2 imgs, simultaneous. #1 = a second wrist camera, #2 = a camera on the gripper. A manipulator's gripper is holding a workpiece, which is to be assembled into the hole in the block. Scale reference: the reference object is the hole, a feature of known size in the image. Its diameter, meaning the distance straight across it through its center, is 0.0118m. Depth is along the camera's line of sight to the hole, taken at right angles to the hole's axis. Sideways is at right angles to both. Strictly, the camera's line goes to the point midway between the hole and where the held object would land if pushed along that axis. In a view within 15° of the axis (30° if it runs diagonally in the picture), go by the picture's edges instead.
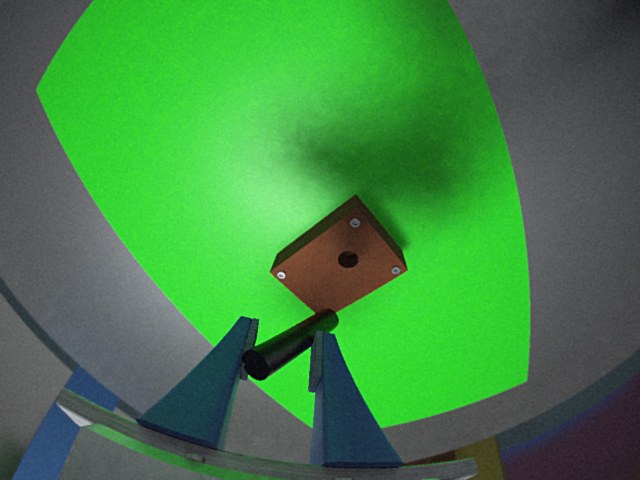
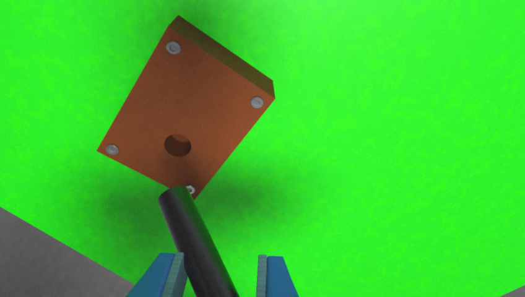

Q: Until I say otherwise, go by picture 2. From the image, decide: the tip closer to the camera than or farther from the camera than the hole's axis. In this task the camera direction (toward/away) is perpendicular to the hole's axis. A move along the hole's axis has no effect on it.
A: Closer
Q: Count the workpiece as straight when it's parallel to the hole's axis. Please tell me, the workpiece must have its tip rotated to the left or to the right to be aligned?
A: To the right.
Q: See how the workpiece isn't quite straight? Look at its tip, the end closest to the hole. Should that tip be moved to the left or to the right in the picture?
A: Right
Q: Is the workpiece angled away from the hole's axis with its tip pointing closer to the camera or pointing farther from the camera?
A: Closer
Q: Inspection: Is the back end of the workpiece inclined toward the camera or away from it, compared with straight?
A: The back end is inclined 8° away from the camera.
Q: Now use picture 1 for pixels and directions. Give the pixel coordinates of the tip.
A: (328, 319)
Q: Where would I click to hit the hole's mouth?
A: (348, 259)
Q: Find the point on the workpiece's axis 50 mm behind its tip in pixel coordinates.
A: (259, 363)
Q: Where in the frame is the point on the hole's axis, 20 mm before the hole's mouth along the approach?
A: (347, 281)
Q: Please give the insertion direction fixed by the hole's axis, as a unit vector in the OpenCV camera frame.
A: [0.09, -0.49, 0.87]
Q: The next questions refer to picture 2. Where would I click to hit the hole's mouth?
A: (177, 145)
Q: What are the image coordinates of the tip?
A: (173, 196)
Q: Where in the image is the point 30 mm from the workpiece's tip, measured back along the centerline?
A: (209, 278)
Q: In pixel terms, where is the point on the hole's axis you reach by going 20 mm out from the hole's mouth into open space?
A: (168, 171)
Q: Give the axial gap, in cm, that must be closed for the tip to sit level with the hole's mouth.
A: 4.31 cm
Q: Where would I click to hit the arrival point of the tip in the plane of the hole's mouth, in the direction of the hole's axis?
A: (192, 133)
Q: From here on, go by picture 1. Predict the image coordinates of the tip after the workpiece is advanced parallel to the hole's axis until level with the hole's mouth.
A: (333, 265)
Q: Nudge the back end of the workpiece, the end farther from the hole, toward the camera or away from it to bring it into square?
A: Away from it
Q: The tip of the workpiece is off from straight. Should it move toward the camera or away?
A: toward
